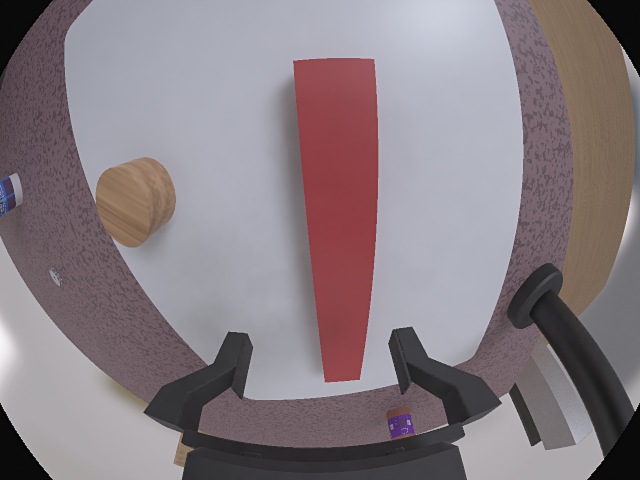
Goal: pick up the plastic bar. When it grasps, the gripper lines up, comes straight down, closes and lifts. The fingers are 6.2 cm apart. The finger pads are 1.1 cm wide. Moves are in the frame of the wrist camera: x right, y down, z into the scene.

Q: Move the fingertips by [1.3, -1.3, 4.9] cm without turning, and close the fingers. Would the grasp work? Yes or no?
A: Yes

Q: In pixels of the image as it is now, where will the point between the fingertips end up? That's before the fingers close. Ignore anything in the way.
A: [340, 288]

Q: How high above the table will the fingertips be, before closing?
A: 1.6 cm
